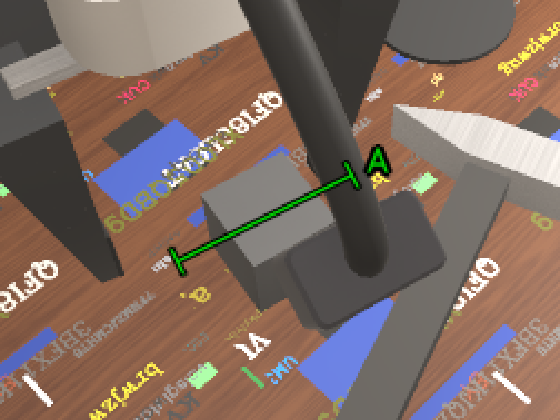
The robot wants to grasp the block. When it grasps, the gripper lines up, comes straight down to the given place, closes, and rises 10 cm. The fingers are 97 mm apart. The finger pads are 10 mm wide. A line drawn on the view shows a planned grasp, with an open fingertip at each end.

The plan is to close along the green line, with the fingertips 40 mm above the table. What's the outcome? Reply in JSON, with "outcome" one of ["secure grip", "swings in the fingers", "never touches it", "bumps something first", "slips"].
{"outcome": "secure grip"}
